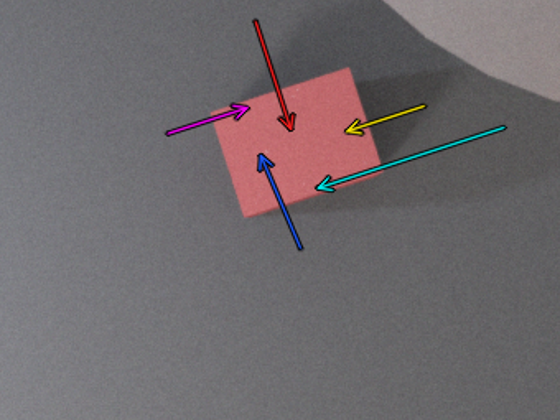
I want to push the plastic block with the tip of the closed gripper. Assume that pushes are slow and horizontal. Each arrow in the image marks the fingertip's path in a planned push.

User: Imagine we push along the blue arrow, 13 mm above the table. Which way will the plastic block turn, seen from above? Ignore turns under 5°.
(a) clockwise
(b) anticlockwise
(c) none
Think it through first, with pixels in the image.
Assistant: The push goes from (300, 248) to (260, 155).
In the image, it goes mostly up.
The center of mass is at (296, 146).
The push's line passes left of the center of mass.
Pushing up, left of the center of mass, turns it clockwise.
Answer: a
